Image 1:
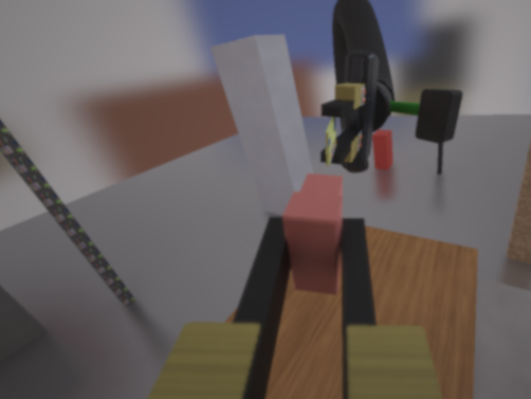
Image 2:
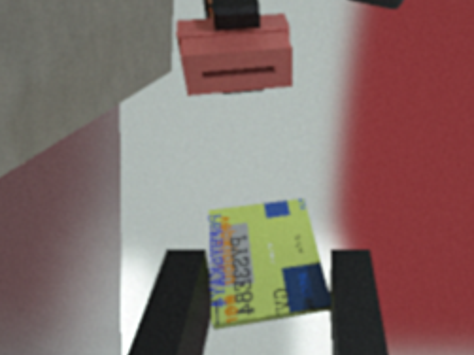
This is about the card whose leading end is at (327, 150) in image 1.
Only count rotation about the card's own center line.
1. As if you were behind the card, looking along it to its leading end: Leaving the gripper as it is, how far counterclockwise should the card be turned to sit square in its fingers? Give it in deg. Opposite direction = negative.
0.6
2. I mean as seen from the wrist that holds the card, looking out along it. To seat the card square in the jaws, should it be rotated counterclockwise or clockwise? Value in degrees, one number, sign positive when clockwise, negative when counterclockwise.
-0.6
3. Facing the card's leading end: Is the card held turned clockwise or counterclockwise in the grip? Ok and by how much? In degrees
Counterclockwise, 0.6 degrees
